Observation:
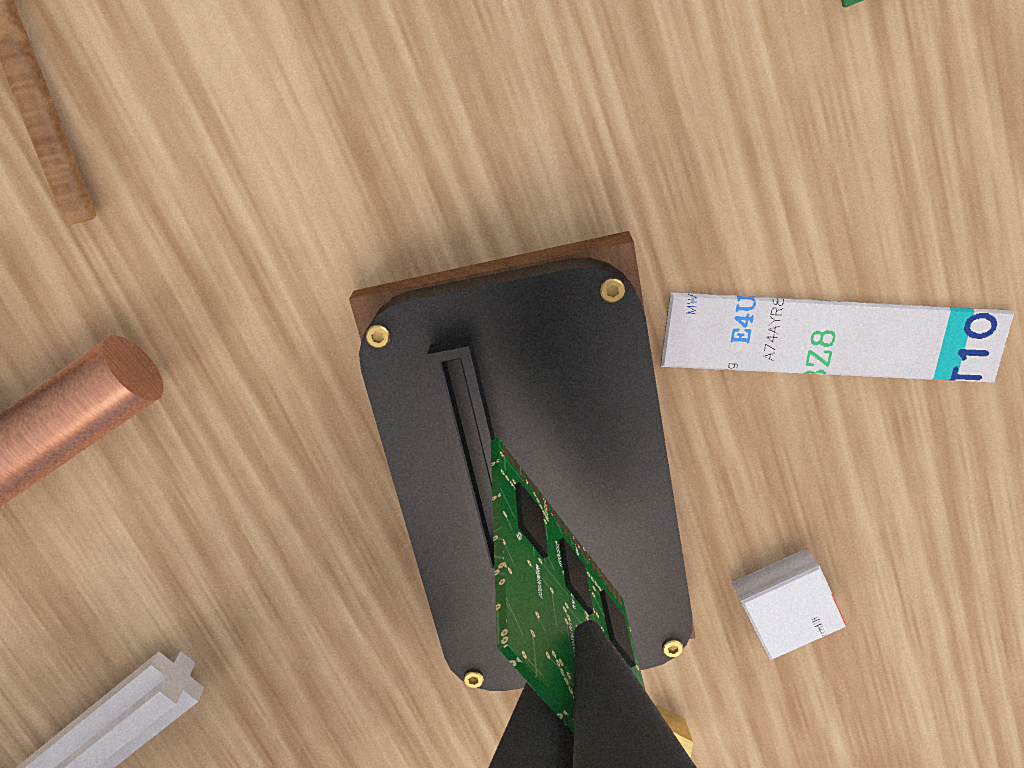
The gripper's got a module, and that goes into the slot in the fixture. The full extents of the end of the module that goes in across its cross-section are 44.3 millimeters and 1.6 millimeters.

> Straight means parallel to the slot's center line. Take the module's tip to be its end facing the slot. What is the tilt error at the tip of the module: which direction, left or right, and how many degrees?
Left, 3.4°
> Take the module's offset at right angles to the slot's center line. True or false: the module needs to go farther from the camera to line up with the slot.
False
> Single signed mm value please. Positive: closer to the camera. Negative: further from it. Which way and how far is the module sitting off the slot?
-5.3
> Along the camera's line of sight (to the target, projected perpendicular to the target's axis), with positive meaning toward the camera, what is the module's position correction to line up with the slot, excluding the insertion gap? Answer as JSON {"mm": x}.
{"mm": 5.3}
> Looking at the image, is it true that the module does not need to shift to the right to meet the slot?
Yes
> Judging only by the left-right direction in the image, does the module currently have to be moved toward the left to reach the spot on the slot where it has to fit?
Yes
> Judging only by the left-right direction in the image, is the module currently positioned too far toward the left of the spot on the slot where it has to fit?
No
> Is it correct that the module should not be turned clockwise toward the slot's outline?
No
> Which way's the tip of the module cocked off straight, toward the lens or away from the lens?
Toward
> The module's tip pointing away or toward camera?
toward
